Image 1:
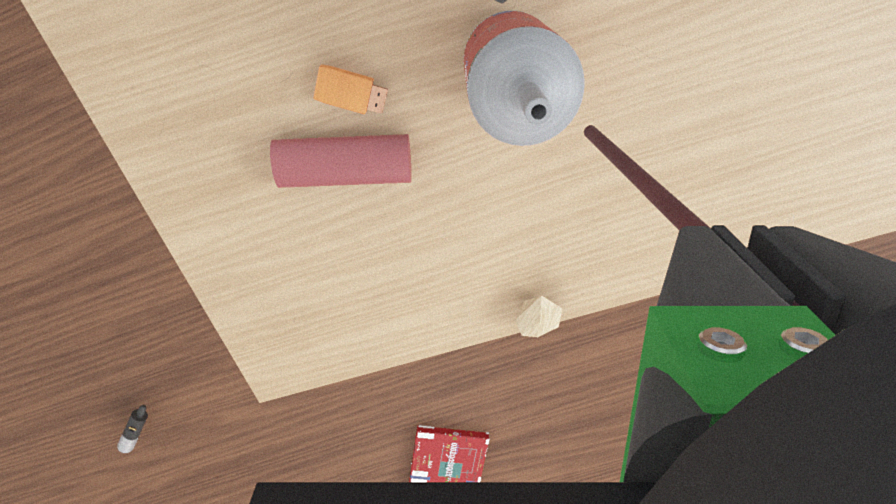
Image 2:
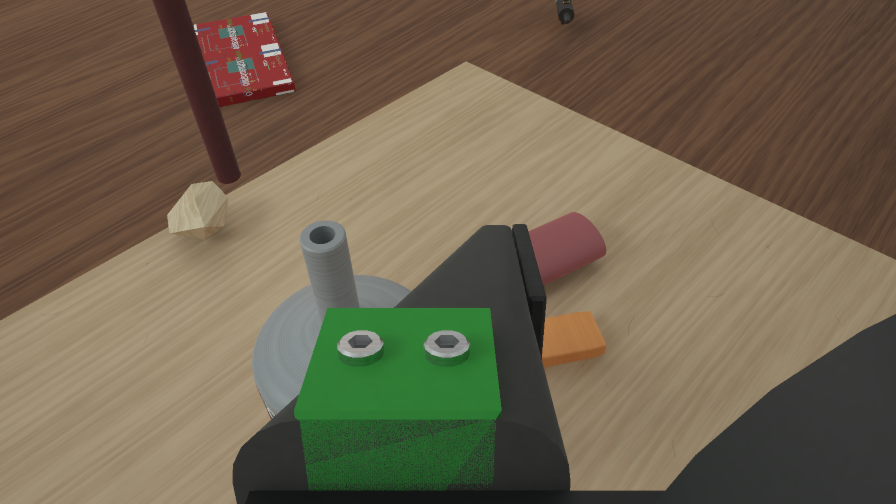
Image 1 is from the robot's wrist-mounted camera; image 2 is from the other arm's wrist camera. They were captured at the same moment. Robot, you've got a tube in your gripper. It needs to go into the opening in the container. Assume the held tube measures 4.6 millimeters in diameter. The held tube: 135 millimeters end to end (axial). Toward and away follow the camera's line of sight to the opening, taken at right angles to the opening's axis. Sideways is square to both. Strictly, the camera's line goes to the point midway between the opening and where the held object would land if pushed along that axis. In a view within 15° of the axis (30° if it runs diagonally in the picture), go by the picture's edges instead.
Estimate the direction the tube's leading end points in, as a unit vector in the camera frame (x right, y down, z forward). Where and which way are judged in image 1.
[0.00, -0.39, 0.92]
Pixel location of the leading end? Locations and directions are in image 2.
(228, 175)
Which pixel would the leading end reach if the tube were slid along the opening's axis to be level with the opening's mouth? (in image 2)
(255, 253)
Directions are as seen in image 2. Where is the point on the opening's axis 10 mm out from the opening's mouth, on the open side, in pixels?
(314, 201)
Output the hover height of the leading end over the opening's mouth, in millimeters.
21.9
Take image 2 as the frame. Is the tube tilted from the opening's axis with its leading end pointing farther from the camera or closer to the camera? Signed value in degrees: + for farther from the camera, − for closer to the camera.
4
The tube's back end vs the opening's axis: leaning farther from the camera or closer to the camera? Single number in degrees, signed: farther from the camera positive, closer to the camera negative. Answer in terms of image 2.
-4
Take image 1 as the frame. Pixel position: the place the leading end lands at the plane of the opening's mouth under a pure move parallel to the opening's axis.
(578, 116)
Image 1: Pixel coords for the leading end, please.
(590, 131)
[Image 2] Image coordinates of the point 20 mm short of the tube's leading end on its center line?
(199, 89)
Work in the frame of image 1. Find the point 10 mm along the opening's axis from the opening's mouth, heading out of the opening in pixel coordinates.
(542, 118)
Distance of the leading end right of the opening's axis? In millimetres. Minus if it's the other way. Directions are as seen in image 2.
-15.1
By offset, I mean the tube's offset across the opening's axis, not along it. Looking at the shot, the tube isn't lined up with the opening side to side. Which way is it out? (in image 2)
Left
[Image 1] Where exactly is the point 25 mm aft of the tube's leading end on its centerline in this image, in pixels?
(607, 148)
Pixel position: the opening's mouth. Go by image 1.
(538, 112)
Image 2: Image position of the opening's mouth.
(322, 234)
